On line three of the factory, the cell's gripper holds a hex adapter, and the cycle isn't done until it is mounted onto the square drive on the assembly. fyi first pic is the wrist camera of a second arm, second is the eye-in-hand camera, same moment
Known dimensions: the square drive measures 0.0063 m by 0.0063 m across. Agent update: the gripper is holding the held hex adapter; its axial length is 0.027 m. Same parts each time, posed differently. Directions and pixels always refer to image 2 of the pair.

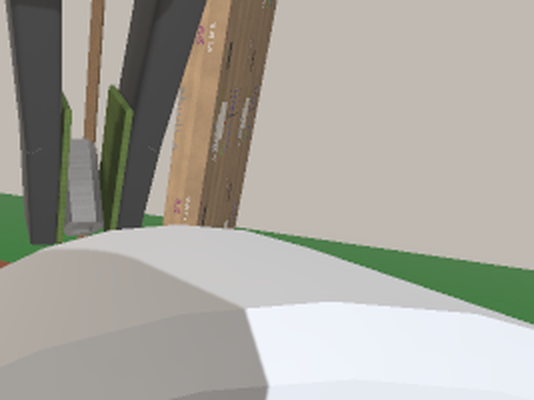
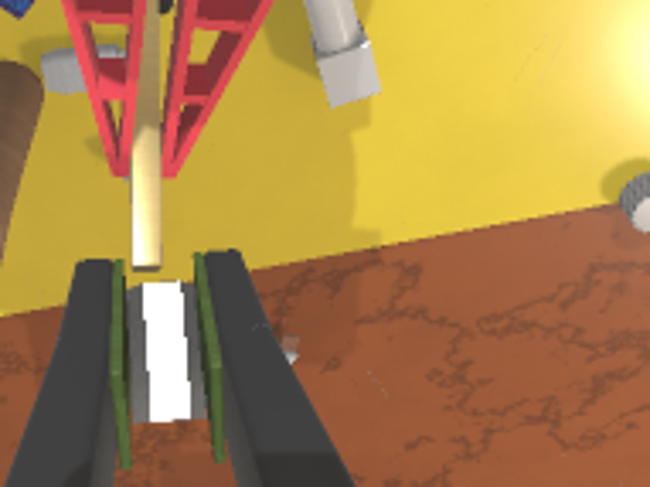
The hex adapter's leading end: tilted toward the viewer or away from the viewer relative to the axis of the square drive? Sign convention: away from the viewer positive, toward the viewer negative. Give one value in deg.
-1

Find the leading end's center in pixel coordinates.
[160, 287]

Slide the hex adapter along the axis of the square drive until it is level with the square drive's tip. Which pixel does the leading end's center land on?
[160, 269]

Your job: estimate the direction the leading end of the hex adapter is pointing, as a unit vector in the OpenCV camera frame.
[-0.07, -0.97, 0.23]

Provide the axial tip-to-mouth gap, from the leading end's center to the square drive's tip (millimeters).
3.7 mm

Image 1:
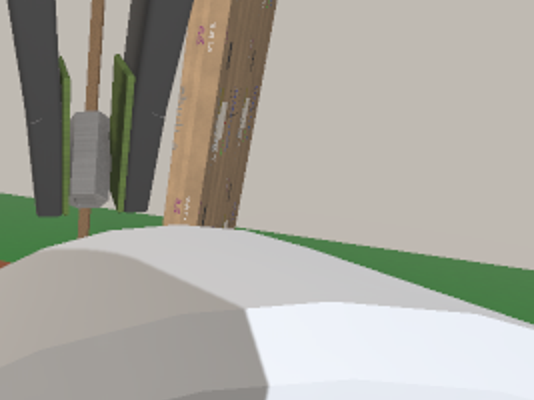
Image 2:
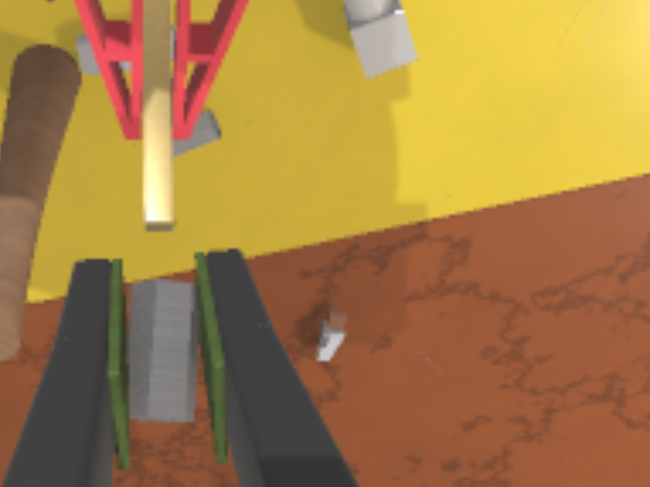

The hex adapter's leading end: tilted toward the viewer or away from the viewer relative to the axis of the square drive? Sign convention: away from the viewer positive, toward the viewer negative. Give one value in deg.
+1

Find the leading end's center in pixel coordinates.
[167, 286]

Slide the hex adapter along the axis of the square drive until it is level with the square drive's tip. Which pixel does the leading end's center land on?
[166, 227]

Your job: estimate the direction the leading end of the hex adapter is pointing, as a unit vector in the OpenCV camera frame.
[0.07, -0.97, 0.25]

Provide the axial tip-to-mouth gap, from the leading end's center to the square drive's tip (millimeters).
12.4 mm

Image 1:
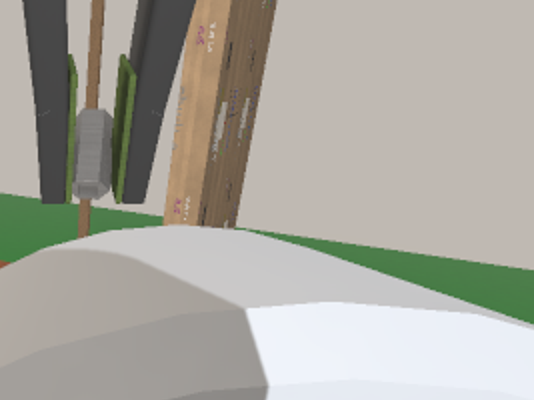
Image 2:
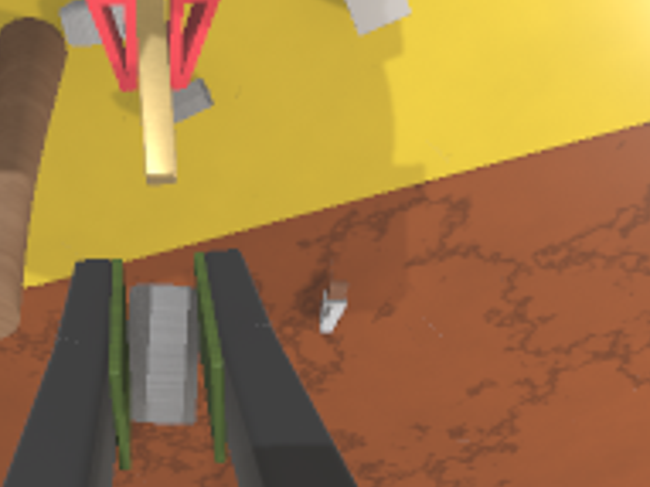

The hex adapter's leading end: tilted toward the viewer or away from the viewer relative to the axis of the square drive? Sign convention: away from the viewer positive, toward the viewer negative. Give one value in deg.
-5

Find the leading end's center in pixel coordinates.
[166, 287]

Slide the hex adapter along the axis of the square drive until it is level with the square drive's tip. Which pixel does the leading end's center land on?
[159, 194]

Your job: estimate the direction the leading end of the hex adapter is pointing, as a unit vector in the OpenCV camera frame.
[0.05, -0.99, 0.15]

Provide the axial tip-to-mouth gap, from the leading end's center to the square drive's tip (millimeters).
20.0 mm
